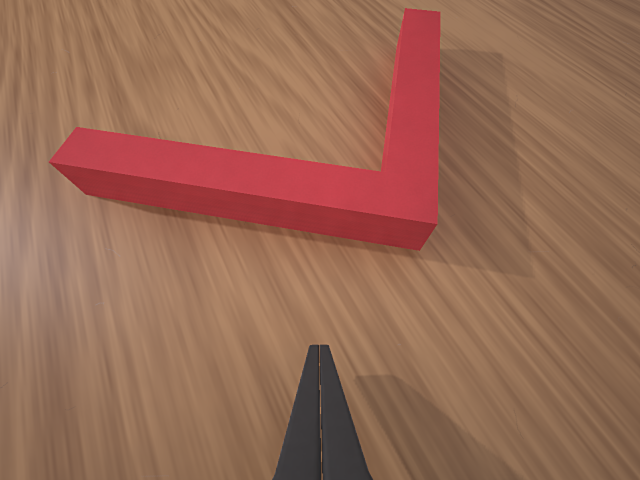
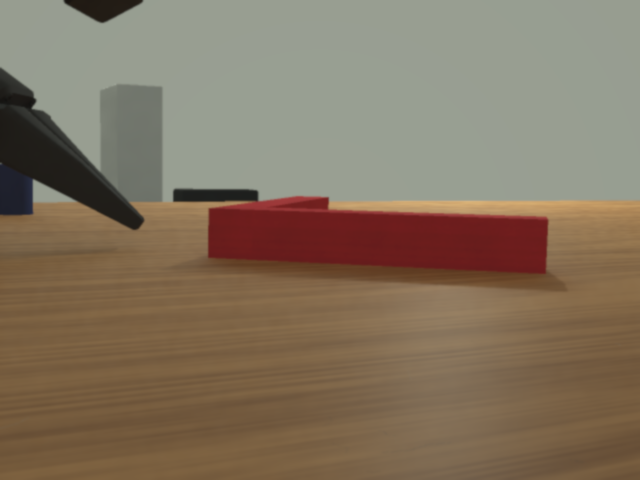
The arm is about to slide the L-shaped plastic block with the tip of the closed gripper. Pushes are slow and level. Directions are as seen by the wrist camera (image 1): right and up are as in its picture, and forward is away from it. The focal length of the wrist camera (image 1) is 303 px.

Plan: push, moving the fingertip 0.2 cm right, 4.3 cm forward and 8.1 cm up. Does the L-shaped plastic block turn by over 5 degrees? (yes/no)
no

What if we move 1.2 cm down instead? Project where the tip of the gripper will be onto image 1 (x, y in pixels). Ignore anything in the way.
(319, 384)

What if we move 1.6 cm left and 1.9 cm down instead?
(274, 402)
